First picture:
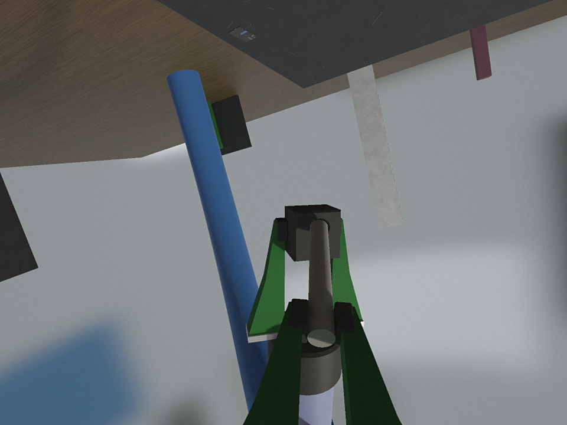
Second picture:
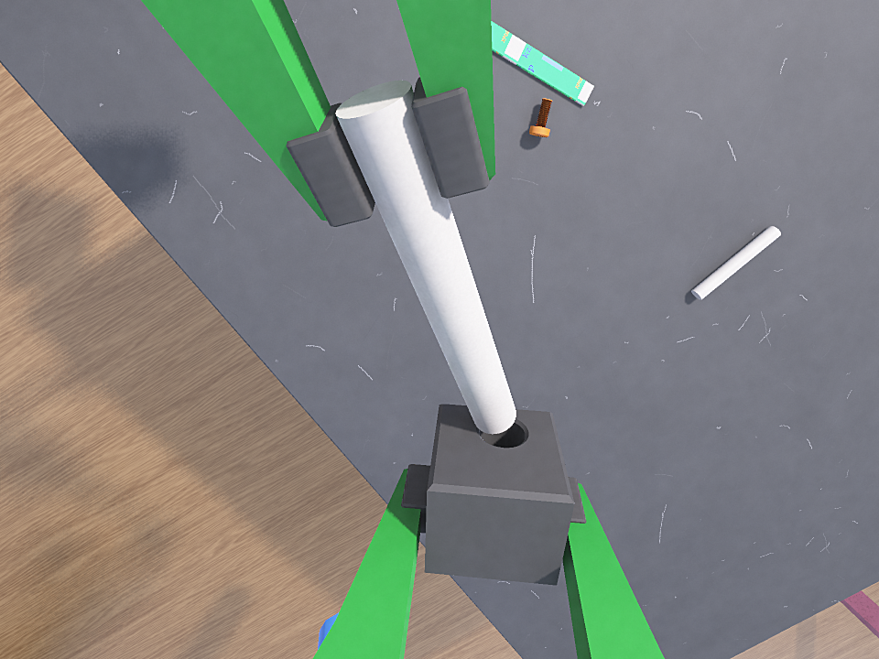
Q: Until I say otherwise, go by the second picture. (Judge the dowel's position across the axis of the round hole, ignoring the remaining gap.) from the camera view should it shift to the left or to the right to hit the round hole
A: to the right
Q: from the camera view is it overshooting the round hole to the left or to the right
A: to the left
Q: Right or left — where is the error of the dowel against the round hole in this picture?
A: Left
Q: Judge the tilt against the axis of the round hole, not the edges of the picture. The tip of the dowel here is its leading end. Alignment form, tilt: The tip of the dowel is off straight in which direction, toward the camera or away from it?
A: The tip is off straight by 23° away from the camera.
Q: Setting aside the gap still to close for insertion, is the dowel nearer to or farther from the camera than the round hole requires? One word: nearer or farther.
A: farther
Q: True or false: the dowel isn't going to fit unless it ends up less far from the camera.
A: True
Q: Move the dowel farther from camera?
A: No
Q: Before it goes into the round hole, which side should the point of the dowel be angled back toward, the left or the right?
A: It should be angled back toward the left.
